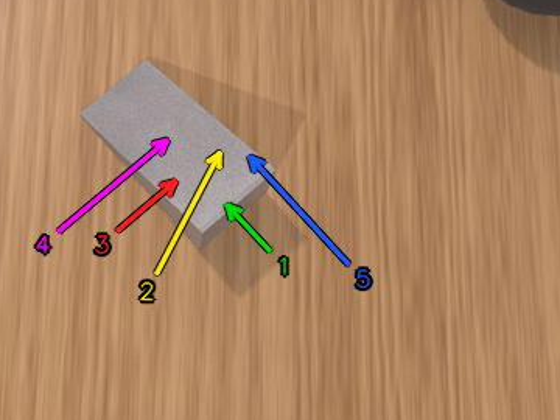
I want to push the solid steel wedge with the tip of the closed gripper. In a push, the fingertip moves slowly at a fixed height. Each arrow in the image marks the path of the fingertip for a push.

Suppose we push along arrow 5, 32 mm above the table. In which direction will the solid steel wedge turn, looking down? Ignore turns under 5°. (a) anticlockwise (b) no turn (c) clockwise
a
